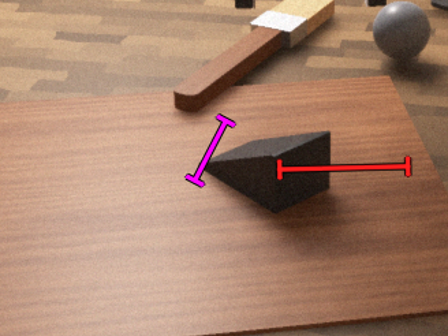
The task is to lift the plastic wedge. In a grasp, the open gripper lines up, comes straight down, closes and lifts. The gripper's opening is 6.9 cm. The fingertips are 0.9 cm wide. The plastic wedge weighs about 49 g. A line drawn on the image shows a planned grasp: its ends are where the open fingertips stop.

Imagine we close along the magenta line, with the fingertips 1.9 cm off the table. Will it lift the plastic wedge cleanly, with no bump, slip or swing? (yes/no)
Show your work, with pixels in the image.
Open fingertips: [194, 180] and [225, 120]
Way in: clear.
Between the pads: nothing. They close 0.7 cm short of it.
Answer: no
